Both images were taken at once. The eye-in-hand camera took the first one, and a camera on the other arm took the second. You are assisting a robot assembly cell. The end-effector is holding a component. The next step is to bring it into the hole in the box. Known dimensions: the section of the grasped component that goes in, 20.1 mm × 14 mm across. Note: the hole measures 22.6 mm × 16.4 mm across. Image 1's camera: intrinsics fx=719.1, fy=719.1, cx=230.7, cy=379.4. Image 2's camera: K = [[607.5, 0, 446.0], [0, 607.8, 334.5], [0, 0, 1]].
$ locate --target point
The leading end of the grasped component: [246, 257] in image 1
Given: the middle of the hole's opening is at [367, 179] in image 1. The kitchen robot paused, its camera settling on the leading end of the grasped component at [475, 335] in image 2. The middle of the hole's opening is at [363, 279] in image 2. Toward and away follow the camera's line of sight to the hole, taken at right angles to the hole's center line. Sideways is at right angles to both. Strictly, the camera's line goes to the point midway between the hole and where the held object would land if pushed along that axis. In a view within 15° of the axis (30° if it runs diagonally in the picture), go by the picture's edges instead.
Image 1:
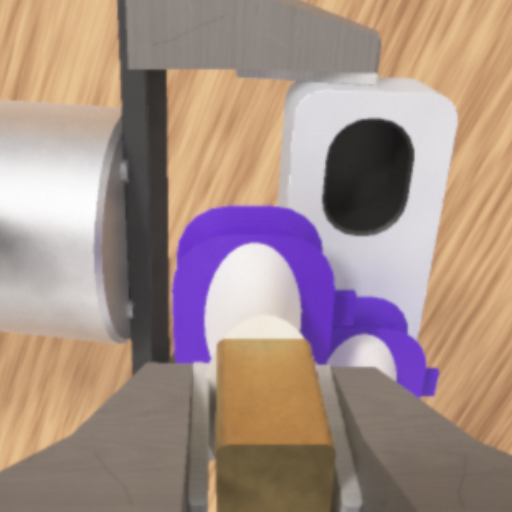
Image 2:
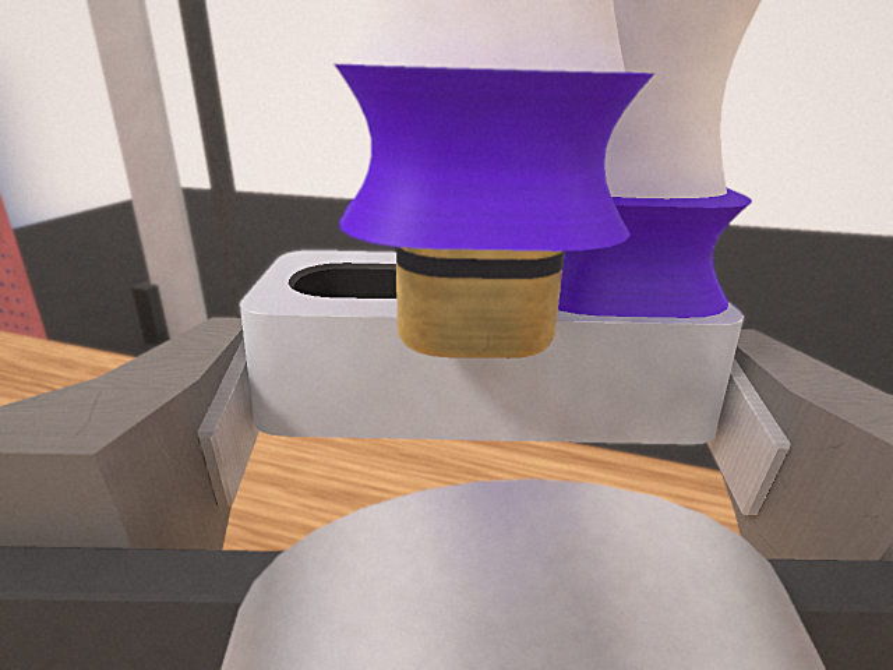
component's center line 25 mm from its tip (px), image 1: [251, 306]
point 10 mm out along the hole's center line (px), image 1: [377, 193]
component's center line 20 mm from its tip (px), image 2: [483, 177]
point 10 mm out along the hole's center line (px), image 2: [362, 219]
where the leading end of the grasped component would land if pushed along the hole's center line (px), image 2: [474, 342]
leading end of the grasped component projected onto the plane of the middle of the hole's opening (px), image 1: [246, 256]
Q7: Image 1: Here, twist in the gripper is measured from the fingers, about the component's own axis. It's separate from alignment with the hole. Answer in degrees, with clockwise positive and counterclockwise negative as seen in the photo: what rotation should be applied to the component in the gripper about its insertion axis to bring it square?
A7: +2°
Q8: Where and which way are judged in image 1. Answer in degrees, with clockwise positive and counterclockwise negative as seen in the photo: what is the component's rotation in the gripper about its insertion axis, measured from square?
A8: -2°
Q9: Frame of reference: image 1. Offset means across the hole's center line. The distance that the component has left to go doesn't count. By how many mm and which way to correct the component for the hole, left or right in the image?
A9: 29 mm right
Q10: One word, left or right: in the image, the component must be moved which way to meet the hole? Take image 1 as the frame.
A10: right
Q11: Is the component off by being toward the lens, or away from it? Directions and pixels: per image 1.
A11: Away from the lens, 6 mm.
